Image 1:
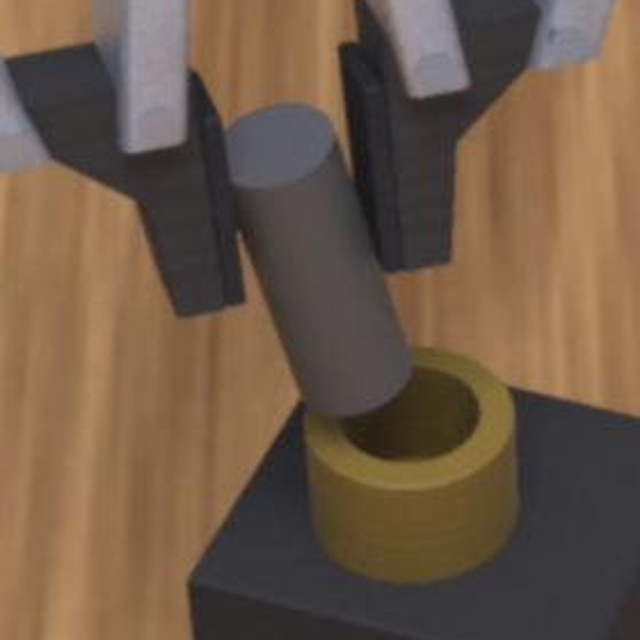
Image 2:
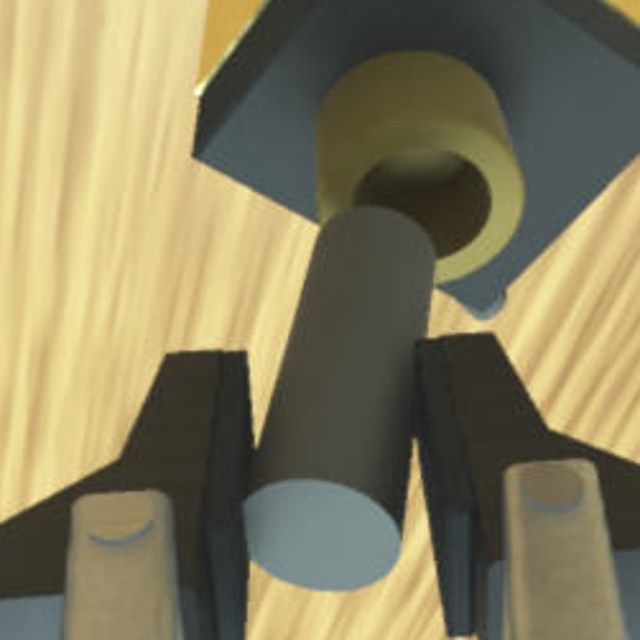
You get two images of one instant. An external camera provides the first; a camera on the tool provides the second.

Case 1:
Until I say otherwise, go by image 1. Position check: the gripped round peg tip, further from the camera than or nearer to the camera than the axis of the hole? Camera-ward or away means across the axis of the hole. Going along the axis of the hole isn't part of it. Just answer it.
Nearer
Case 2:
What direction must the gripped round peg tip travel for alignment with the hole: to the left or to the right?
Right
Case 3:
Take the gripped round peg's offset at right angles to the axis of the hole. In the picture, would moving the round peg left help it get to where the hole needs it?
No
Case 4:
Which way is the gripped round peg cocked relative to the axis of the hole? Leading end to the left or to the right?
Right
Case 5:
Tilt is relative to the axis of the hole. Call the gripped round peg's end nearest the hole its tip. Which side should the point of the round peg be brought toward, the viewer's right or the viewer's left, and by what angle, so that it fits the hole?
The viewer's left, 11°
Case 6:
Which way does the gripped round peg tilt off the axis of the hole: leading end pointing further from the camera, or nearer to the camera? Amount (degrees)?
2 degrees further
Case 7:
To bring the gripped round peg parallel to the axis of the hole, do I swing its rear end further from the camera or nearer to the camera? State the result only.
Further
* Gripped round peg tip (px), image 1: [354, 372]
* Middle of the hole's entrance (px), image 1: [409, 414]
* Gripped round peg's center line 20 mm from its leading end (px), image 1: [310, 248]
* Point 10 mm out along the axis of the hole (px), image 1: [405, 350]
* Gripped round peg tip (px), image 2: [374, 256]
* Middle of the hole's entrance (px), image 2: [421, 207]
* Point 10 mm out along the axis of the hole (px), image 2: [431, 262]
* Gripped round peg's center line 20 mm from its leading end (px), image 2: [347, 392]
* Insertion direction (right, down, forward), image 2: [-0.08, -0.51, 0.86]
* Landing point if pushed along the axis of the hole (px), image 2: [369, 210]
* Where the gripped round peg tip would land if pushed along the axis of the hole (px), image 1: [358, 425]
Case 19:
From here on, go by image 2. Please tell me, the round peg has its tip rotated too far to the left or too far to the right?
Too far to the right.
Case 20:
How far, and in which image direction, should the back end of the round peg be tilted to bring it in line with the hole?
11° to the right
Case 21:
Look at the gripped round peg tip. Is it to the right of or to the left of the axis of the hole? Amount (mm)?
6 mm left
